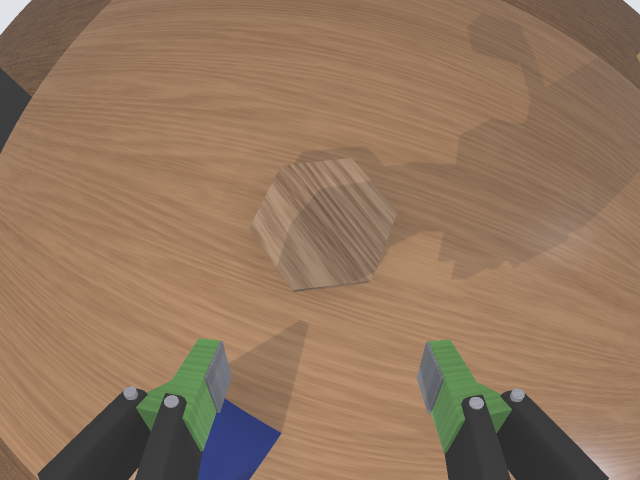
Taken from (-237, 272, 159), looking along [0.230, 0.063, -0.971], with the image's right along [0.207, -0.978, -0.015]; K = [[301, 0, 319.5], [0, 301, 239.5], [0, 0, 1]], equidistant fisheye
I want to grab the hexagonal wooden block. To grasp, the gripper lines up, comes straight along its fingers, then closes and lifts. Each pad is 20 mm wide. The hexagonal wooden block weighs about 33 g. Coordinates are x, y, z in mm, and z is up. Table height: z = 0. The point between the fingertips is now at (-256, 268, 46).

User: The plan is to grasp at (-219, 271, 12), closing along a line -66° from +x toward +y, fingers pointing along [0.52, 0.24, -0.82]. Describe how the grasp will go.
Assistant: It slips out of the fingers as they lift.
